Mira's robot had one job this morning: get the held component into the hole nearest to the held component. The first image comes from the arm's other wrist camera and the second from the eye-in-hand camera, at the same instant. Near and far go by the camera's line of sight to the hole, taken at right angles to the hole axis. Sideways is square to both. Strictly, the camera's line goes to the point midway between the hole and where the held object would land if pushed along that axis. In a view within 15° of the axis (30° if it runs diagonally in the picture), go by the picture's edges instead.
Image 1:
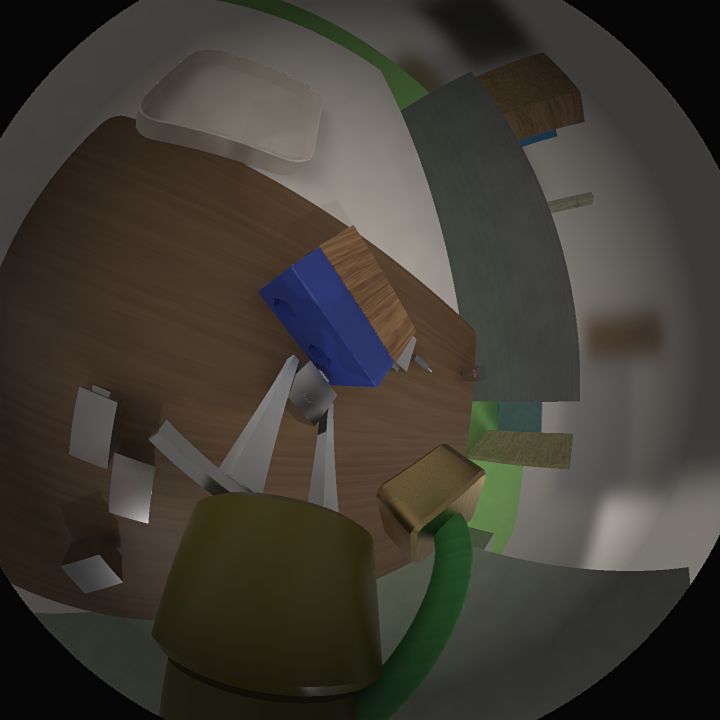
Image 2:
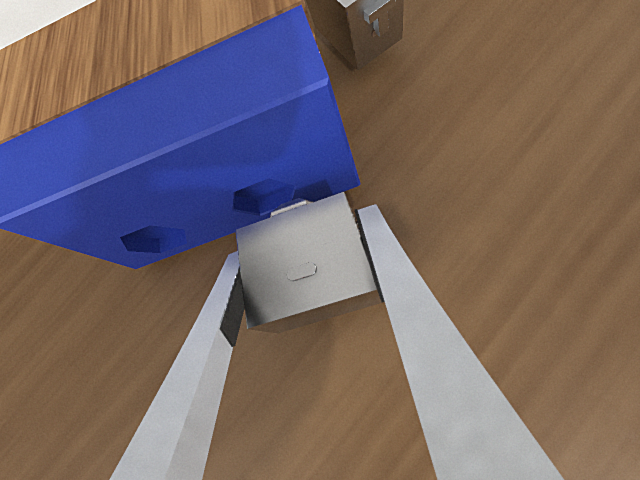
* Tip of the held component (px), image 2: [295, 207]
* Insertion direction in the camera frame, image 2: [-0.26, -0.89, 0.36]
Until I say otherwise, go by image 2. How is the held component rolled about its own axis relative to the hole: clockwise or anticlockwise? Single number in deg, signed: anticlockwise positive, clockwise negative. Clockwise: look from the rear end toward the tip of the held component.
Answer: 0
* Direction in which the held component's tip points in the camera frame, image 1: [0.55, -0.64, 0.54]
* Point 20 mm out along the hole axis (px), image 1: [302, 374]
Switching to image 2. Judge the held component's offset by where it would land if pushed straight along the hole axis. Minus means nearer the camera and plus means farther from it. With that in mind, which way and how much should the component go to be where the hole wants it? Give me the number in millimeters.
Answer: +2.8 mm
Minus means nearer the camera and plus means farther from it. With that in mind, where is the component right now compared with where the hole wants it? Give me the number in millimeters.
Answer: -2.8 mm
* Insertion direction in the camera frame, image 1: [0.54, -0.66, 0.53]
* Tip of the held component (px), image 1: [320, 372]
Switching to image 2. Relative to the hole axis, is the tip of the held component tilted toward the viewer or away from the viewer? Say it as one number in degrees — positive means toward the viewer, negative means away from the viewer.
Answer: 0
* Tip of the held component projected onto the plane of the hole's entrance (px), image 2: [289, 188]
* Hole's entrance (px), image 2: [264, 198]
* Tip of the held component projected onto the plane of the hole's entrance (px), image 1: [326, 365]
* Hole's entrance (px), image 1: [318, 356]
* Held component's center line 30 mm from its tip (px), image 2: [316, 292]
